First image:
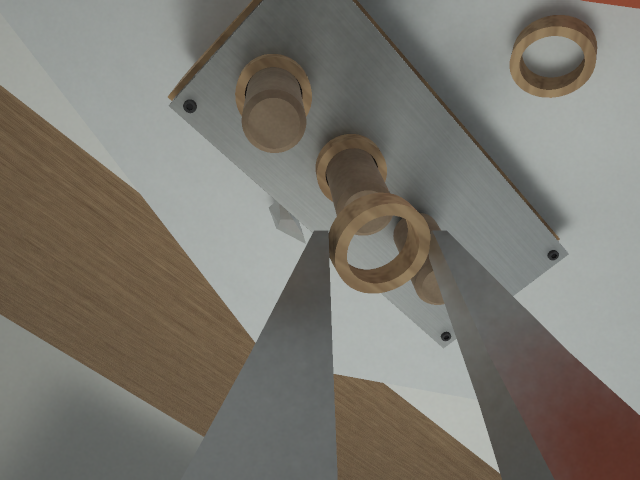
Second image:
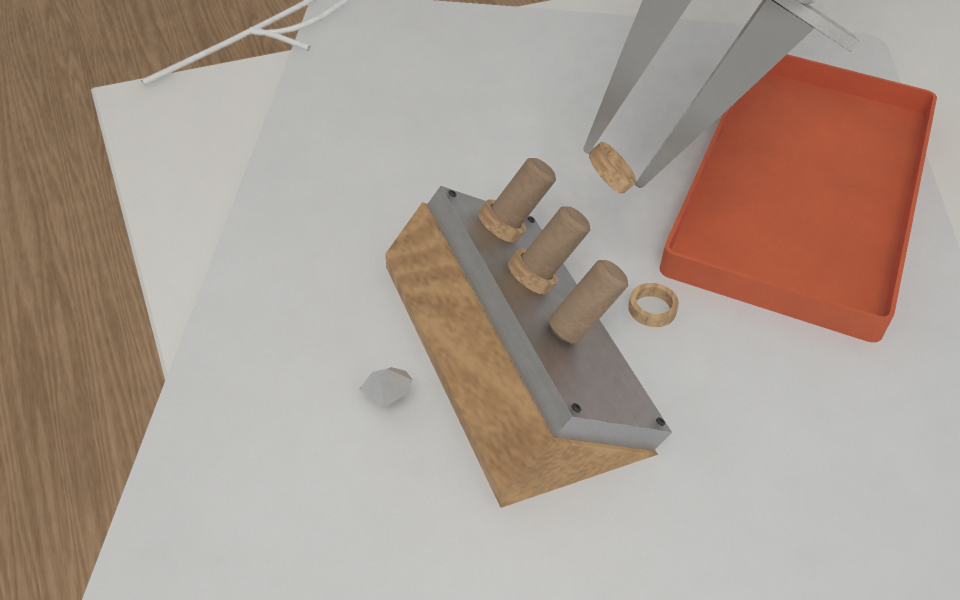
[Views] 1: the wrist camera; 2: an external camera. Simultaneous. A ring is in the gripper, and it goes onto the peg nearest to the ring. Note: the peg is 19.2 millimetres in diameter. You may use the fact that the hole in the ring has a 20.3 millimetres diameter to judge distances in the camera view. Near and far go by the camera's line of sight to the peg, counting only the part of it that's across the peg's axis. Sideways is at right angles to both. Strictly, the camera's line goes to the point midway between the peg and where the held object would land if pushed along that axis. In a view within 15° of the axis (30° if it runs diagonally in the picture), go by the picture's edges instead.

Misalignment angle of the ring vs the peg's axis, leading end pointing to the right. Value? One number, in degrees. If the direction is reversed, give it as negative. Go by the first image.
-9.9

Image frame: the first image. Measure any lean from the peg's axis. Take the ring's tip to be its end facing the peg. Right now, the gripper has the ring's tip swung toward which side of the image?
Left

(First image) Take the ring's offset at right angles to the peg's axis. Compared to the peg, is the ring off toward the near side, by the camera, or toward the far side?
Toward the near side, 4.7 mm.

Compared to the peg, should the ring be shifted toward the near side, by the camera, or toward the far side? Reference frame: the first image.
Toward the far side, 4.7 mm.

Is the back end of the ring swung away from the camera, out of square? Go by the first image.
Yes

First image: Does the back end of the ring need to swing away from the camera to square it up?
No
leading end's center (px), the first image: (373, 237)
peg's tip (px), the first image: (366, 212)
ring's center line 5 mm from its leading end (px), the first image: (380, 245)
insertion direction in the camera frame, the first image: [-0.08, -0.46, 0.88]
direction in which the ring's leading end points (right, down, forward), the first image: [-0.26, -0.45, 0.85]
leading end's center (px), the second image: (606, 172)
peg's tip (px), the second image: (577, 216)
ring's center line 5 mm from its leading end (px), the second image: (614, 166)
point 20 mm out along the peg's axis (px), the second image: (601, 186)
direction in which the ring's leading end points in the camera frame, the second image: [-0.69, 0.57, 0.43]
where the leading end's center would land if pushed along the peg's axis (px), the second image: (575, 211)
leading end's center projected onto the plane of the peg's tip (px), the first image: (360, 200)

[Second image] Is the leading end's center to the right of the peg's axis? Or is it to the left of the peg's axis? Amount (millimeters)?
left, 2.5 mm

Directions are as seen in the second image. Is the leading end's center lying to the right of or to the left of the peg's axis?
left
